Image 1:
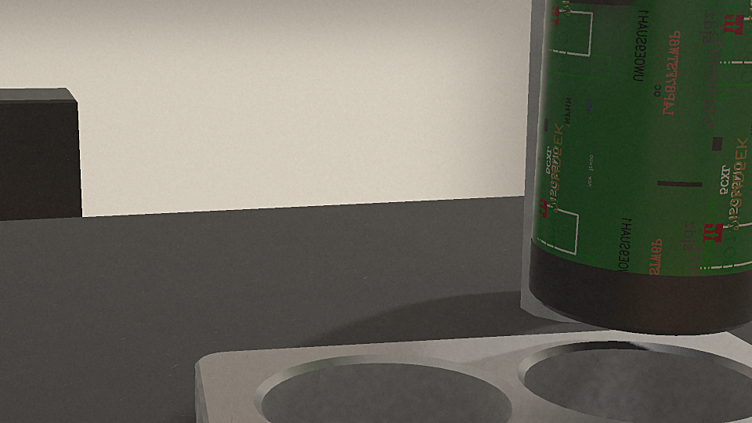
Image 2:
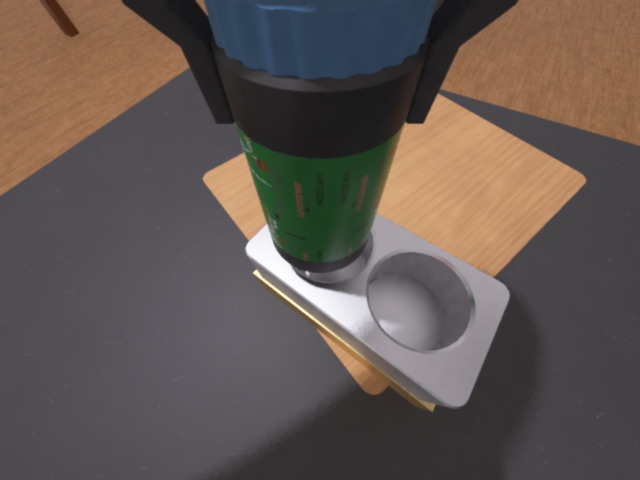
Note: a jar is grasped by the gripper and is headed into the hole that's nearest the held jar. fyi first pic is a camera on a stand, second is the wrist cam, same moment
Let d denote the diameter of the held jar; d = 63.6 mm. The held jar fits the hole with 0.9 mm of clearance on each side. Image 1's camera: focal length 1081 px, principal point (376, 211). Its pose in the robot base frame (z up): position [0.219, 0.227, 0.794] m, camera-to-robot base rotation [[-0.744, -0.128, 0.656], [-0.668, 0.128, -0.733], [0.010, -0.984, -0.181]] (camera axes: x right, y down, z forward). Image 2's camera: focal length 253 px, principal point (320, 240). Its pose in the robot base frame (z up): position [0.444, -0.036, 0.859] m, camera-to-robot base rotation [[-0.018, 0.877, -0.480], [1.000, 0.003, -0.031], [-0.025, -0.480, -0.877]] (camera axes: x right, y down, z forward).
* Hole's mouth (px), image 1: (643, 378)
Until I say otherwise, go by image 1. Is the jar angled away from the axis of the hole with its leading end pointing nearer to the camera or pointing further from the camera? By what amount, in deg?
Further, 2 degrees
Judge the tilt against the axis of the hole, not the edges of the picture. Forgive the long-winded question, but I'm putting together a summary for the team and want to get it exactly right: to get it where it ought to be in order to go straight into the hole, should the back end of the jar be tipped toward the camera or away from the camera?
Away
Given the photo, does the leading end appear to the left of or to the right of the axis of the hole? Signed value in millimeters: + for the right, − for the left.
-1.4
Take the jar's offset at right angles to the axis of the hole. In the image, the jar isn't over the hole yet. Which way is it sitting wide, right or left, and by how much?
Left, 1.4 mm
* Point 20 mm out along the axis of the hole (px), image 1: (647, 308)
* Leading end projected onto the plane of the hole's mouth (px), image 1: (639, 369)
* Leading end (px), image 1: (642, 299)
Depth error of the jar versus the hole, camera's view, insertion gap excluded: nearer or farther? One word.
farther
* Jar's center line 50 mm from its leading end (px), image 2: (319, 173)
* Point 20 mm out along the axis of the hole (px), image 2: (329, 223)
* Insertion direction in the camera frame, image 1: [-0.01, 0.98, 0.18]
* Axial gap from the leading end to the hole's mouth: 20.3 mm
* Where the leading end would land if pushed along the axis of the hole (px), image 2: (320, 244)
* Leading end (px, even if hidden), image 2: (319, 229)
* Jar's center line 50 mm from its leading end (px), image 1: (658, 122)
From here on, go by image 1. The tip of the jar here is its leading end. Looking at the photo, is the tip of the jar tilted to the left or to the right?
To the left.
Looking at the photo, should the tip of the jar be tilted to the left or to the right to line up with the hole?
To the right.
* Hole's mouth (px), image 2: (329, 238)
